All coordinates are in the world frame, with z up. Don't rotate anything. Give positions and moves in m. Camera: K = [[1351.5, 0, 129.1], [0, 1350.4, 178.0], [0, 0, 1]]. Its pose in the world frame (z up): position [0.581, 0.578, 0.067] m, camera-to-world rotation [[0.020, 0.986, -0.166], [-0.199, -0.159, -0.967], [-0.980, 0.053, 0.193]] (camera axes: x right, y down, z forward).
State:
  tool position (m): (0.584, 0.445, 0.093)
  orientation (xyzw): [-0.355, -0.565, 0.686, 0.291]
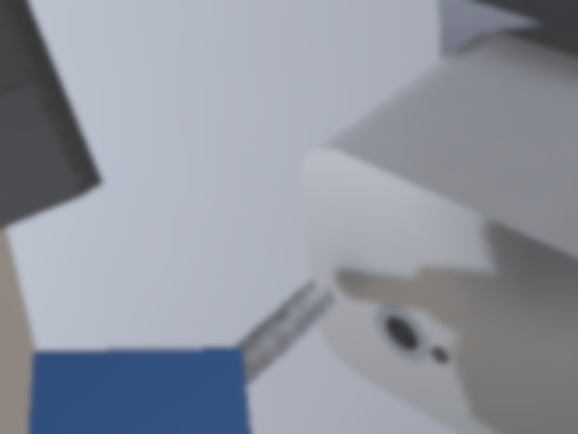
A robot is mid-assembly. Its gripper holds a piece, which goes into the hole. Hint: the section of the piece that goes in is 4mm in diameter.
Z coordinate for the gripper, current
0.093 m
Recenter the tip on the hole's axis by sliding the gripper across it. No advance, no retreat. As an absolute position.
(0.590, 0.447, 0.086)
